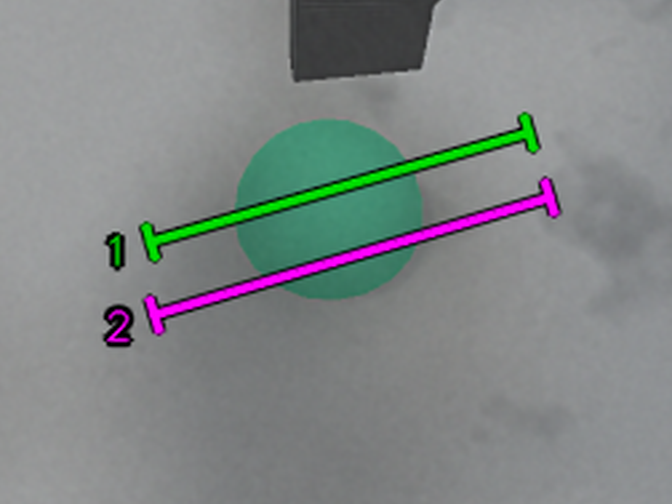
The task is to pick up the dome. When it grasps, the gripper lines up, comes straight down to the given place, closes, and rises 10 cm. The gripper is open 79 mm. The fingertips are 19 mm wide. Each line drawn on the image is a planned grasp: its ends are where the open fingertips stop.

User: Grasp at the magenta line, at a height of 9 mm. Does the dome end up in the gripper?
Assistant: No
